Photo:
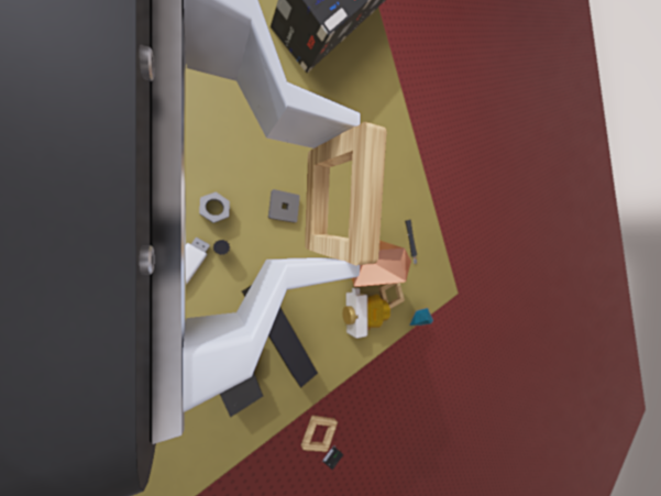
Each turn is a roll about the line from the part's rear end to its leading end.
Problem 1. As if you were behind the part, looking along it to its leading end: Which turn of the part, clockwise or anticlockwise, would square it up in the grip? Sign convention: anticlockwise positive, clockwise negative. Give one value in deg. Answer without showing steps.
7.0
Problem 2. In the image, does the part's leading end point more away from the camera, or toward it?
Away
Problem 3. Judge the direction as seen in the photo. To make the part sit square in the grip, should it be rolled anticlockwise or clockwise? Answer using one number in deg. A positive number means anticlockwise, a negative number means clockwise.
7.0
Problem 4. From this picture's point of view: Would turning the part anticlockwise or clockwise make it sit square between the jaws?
Anticlockwise
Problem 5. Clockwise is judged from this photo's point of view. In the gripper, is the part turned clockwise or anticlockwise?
Clockwise
